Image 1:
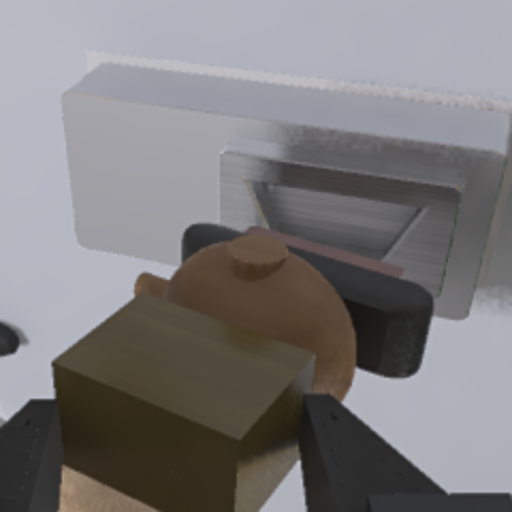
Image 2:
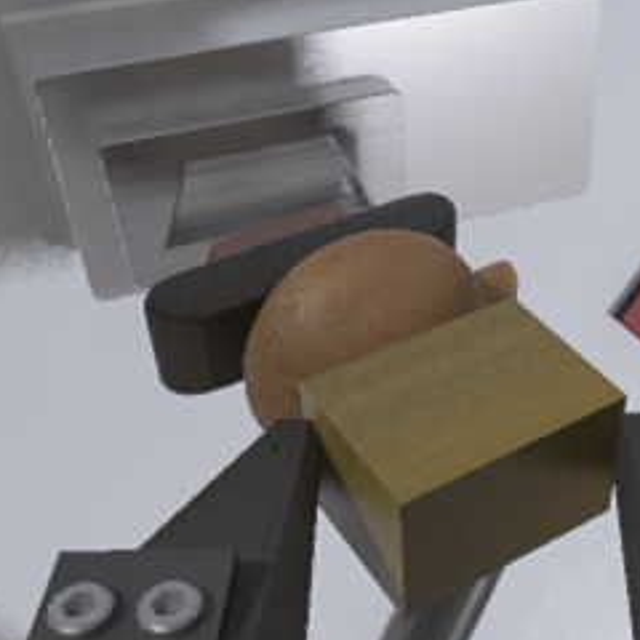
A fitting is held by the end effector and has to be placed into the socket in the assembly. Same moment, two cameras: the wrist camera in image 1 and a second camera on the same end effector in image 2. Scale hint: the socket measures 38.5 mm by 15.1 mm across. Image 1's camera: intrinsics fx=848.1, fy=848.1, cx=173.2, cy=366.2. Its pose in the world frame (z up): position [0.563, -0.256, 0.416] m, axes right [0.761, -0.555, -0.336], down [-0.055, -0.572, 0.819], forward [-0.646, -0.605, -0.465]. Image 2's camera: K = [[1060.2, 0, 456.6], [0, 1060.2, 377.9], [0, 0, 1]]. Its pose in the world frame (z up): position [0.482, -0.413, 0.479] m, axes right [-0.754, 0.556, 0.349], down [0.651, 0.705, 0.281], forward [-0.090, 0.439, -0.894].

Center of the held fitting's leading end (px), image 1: (324, 270)
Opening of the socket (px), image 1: (329, 226)
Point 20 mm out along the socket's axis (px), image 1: (307, 273)
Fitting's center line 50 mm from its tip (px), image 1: (196, 397)
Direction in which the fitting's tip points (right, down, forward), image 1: [0.54, -0.50, 0.68]
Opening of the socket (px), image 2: (267, 191)
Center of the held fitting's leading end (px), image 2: (277, 252)
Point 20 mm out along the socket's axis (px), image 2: (297, 244)
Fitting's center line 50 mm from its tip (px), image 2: (444, 431)
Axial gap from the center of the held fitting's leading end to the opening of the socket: 19 mm
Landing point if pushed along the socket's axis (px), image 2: (249, 200)
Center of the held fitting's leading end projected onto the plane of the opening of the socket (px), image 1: (344, 225)
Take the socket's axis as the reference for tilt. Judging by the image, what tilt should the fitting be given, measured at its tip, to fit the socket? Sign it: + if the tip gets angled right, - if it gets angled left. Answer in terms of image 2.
9.7°
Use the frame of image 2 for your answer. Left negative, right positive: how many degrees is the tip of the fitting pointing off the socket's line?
-9.7°
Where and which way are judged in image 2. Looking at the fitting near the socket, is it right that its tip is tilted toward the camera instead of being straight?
Yes
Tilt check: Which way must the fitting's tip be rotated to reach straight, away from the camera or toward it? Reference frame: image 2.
The tip must be rotated 7.4° away from the camera.
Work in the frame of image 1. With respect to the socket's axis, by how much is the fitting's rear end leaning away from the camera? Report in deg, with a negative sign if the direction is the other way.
-0.7
